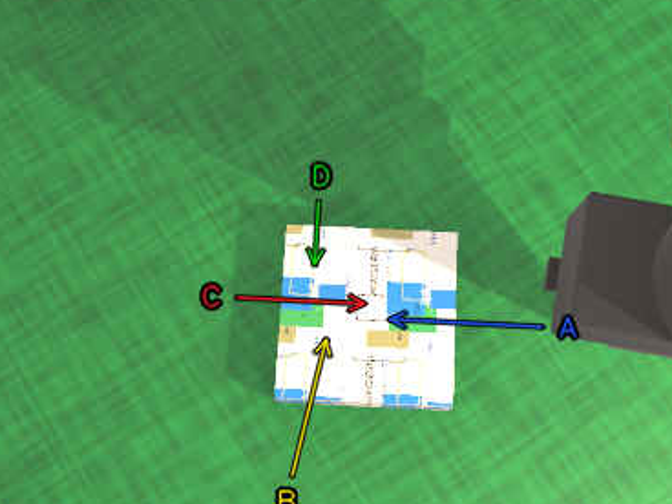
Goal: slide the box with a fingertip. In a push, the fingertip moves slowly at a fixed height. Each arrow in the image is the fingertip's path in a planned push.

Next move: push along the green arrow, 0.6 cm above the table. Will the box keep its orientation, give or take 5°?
No
